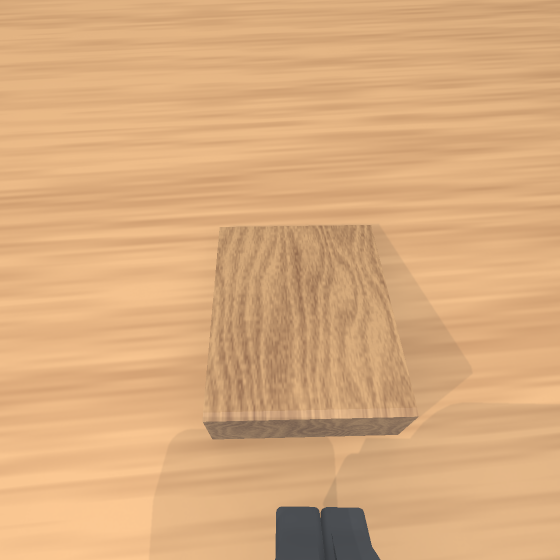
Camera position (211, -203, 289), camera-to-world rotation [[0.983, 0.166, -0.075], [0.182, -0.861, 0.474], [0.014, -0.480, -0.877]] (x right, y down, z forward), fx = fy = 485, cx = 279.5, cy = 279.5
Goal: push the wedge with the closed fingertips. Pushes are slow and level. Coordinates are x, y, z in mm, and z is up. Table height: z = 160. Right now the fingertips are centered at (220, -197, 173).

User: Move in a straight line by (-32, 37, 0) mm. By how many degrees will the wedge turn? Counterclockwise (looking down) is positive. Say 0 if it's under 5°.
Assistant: -31

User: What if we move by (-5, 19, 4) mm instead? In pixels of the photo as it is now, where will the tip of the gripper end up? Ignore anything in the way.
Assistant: (312, 426)
